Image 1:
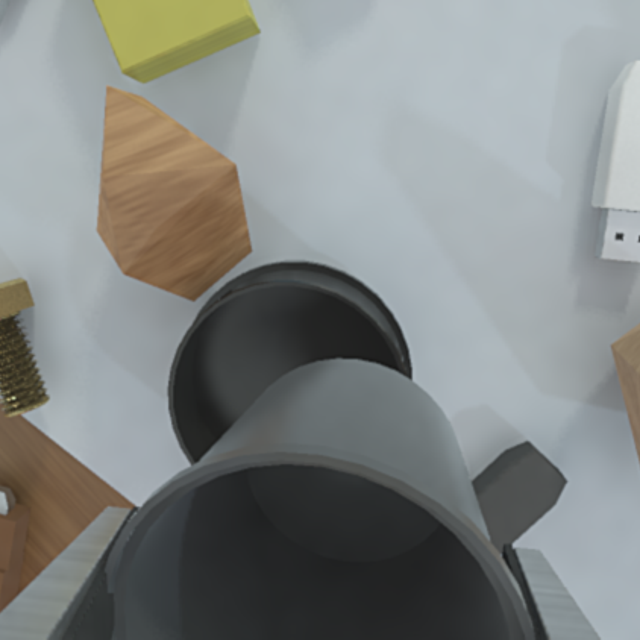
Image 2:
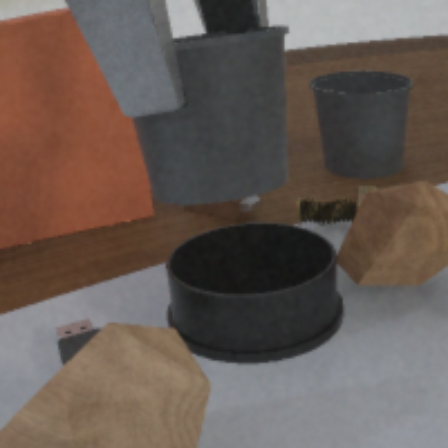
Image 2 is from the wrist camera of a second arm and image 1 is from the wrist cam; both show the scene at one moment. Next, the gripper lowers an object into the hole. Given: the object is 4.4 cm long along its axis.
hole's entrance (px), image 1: (286, 401)
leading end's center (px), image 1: (348, 464)
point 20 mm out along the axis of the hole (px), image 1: (275, 434)
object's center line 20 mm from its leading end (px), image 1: (333, 530)
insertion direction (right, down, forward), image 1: [0.09, -0.11, 0.99]
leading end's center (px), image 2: (220, 185)
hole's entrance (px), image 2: (250, 255)
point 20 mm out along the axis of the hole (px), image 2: (246, 198)
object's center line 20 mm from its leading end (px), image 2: (210, 119)
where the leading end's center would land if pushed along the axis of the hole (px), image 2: (229, 274)
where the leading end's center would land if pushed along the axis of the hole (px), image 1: (350, 408)
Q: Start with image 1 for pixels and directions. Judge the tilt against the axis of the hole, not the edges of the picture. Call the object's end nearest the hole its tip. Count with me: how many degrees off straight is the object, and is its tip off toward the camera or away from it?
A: 6 degrees, toward the camera.
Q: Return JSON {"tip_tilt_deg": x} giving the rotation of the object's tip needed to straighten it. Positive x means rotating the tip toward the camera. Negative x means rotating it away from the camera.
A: {"tip_tilt_deg": -6}
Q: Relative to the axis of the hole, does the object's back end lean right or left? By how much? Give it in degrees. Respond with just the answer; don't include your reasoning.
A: left, 4 degrees
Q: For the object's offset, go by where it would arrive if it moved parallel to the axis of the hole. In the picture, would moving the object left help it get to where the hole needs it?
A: Yes
